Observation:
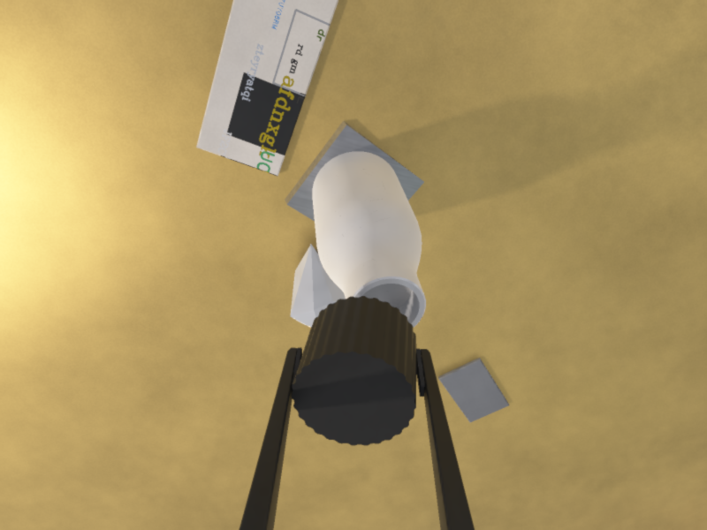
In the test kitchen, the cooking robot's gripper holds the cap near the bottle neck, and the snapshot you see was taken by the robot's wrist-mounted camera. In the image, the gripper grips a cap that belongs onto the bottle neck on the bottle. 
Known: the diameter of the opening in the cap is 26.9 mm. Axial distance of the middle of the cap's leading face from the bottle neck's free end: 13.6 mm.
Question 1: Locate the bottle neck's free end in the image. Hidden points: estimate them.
x=387, y=310

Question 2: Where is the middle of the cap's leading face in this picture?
x=362, y=341

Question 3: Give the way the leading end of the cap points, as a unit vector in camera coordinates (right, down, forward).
[0.11, -0.47, 0.88]

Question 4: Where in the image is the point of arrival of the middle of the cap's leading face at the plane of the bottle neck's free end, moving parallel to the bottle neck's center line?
x=357, y=313

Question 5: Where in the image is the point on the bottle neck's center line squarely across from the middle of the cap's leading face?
x=394, y=337

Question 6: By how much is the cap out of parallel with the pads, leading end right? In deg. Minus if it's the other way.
6

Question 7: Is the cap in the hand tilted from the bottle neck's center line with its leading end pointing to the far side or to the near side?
far side

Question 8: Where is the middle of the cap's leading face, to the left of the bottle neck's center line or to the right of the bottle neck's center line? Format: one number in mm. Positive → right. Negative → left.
-9.8

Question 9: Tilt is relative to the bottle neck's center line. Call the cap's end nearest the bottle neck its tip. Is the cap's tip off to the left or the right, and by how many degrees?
The right, 12°

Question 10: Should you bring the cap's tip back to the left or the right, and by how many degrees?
The left, 12°
